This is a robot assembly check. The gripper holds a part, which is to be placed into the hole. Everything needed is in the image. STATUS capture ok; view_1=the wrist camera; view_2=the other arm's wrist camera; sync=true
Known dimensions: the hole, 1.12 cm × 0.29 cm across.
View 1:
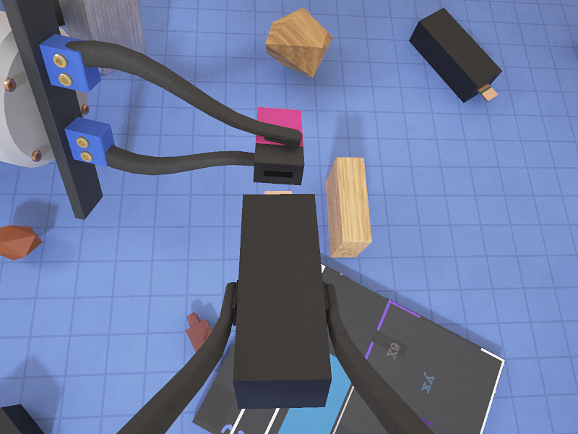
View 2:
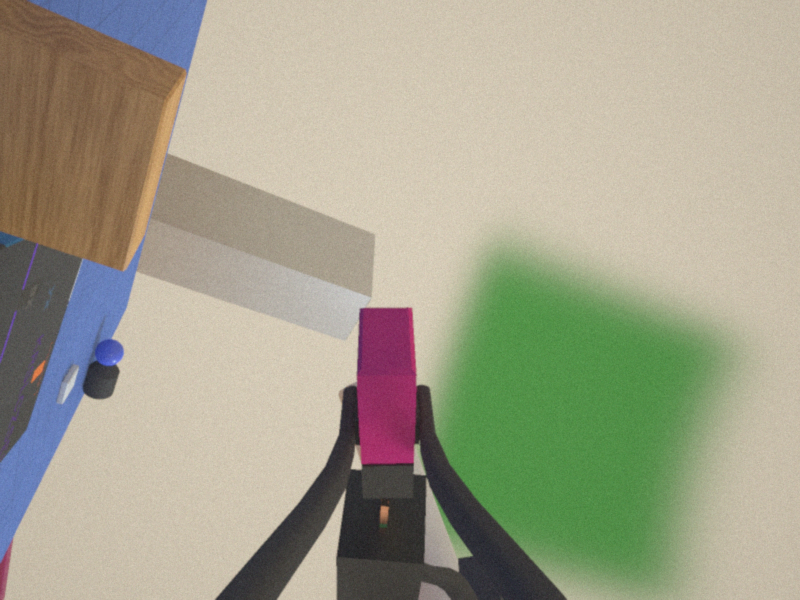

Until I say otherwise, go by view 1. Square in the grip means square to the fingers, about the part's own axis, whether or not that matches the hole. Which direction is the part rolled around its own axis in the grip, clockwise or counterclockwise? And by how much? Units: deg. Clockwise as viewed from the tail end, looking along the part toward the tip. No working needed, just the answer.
0.0 deg

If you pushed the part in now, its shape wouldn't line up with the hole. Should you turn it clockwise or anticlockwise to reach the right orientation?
Turn it clockwise.

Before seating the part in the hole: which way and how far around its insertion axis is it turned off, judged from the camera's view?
counterclockwise 4.6°

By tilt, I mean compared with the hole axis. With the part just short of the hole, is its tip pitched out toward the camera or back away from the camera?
Out toward the camera

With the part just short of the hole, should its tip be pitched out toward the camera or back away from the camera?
Back away from the camera

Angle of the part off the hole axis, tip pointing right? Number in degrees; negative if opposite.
-0.9

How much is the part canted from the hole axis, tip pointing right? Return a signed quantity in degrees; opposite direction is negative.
-0.9

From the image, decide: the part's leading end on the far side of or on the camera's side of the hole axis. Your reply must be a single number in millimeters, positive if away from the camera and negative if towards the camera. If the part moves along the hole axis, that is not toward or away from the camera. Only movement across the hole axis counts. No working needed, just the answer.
0.4

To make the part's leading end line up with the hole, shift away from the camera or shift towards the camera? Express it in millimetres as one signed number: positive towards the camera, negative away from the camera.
0.4

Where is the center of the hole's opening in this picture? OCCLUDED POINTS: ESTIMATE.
[278, 174]

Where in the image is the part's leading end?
[278, 192]

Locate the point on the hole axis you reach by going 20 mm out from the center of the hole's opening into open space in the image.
[278, 210]

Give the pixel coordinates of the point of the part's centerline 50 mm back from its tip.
[280, 312]

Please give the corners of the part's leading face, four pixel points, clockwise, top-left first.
[265, 191], [291, 191], [291, 194], [265, 194]

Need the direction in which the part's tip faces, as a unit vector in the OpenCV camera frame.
[-0.03, -0.75, 0.66]

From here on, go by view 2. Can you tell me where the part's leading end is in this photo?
[386, 488]

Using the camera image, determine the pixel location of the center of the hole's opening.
[387, 462]

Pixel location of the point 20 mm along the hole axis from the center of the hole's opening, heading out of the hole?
[388, 512]

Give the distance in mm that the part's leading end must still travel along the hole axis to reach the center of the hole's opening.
10.1 mm

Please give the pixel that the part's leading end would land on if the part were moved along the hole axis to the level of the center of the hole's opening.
[385, 462]

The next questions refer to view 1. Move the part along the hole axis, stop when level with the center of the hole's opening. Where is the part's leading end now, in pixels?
[278, 174]

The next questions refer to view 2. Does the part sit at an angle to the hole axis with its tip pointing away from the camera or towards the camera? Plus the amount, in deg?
towards, 1.1 deg

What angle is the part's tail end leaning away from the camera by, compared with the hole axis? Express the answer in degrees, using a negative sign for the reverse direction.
1.1
